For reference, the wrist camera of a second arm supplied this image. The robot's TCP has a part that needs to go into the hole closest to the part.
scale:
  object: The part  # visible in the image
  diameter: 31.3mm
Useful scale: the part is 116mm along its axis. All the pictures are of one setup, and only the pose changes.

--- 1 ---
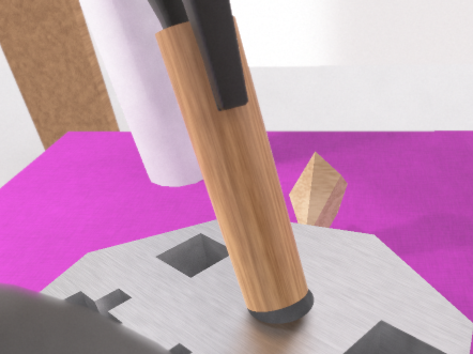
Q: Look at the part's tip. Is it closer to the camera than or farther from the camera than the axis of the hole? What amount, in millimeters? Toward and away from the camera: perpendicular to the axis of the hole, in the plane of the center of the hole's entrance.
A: 2.1 mm closer
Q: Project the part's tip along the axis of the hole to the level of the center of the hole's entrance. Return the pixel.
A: [278, 304]

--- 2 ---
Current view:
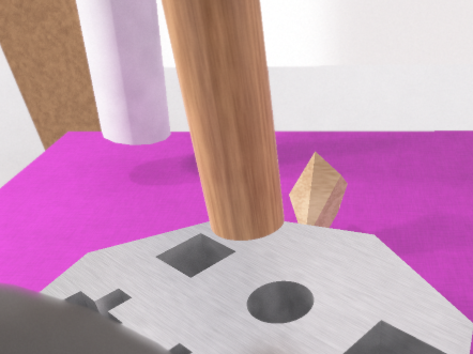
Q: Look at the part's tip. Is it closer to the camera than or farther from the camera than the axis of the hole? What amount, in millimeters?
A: 2.4 mm closer
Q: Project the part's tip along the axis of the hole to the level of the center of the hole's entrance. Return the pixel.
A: [261, 306]
